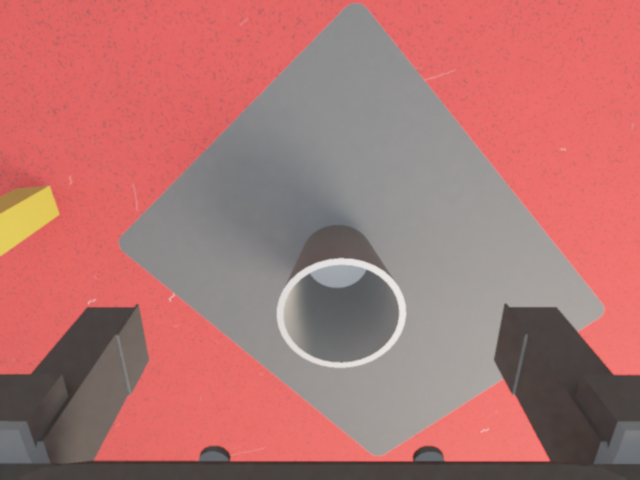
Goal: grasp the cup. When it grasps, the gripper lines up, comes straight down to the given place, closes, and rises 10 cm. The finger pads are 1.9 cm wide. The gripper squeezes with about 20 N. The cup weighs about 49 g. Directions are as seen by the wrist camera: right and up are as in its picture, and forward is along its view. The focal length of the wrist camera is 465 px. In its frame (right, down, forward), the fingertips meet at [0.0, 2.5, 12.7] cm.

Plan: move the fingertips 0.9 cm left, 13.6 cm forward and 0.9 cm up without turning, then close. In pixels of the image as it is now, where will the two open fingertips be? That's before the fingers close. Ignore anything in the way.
[218, 268] and [389, 268]

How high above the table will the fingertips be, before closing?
5.8 cm

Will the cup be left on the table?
Yes

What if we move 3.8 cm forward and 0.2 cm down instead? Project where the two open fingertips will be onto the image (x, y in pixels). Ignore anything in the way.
[184, 317] and [457, 317]

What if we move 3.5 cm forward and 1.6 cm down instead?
[182, 357] and [459, 357]
